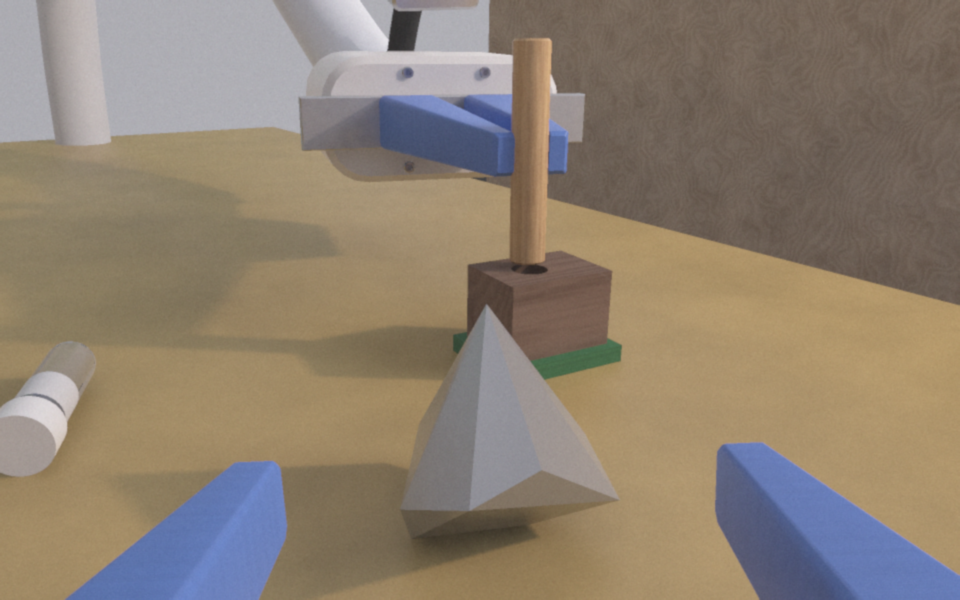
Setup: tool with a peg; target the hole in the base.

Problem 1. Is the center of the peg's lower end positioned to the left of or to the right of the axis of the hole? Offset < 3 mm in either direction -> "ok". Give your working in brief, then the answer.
Lower end at (527, 261), hole at (529, 269)
Gap along the axis ≈ 2.2 mm
Pushed straight in, it lands at (526, 267)
Its miss has a component of 2.9 px to the left
Scale that way ≈ 2.99 px/mm
Offset = 2.9 / 2.99 = 1.0 mm
=> ok

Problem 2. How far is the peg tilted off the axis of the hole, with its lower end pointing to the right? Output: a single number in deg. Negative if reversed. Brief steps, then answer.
Lower end at (527, 261)
50 mm back along its center line: (530, 107)
If it were straight, that would be at (532, 107)
The difference has a component of 1.9 px to the left
At about 3.18 px/mm, that's 1.9 / 3.18 = 0.6 mm
Its top leans asin(0.6 / 50) = 1° that way, so its lower end points to the right
=> 1

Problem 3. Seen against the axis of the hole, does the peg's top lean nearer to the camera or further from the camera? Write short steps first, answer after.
If it were straight, the peg would be seen about 74° from end-on
It's seen about 76° from end-on
Its top leans 76 - 74 = 2° further from the camera, so its lower end points nearer to the camera
=> Further

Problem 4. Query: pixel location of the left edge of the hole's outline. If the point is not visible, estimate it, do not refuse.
(511, 268)

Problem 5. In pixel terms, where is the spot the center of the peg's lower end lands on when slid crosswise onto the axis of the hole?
(529, 262)
